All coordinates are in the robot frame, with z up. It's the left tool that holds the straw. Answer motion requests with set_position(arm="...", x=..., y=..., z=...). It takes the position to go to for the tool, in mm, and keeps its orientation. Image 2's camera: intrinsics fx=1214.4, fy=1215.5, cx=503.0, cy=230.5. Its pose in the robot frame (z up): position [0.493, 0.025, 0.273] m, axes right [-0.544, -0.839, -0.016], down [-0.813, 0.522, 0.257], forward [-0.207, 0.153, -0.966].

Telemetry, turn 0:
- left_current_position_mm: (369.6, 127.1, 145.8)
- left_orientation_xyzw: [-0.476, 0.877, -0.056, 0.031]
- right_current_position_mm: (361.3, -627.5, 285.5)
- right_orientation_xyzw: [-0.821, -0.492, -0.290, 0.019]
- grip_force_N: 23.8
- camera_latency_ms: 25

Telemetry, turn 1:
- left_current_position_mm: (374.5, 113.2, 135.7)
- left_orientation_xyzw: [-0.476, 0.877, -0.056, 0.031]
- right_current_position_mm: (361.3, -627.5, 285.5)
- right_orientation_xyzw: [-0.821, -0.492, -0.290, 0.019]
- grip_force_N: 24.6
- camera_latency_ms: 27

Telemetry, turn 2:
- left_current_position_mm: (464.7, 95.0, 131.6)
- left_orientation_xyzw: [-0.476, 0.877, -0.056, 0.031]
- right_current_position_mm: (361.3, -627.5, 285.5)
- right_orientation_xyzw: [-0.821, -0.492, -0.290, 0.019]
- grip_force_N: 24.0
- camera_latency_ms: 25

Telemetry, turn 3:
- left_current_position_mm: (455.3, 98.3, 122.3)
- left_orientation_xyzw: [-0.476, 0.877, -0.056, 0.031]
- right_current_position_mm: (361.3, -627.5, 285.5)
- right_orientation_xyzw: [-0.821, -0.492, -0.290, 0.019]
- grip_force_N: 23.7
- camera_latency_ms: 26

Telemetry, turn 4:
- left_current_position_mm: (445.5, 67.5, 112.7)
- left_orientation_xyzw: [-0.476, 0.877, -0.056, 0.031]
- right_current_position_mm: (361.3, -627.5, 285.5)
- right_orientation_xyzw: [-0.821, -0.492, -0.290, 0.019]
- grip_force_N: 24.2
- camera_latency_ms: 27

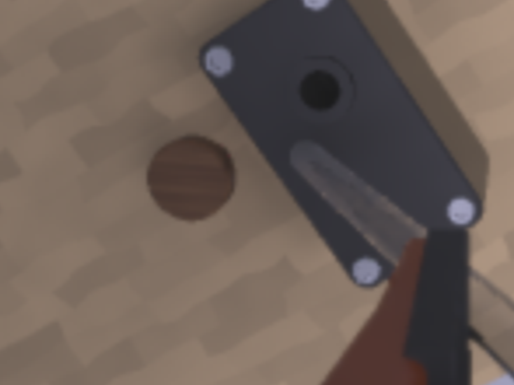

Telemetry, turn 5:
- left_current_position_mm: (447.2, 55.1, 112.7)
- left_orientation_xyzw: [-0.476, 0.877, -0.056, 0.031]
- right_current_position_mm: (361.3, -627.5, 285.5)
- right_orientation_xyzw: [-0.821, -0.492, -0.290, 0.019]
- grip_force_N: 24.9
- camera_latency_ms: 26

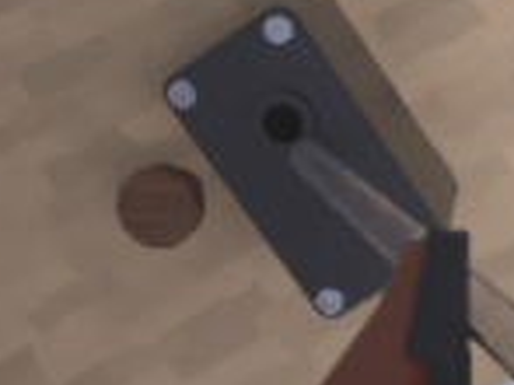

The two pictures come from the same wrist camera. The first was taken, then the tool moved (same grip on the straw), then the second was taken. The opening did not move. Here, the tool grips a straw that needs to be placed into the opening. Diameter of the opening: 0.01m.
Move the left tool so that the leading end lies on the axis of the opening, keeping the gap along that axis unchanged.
set_position(arm="left", x=456.7, y=55.6, z=112.7)

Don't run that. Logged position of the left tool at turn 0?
(369.6, 127.1, 145.8)
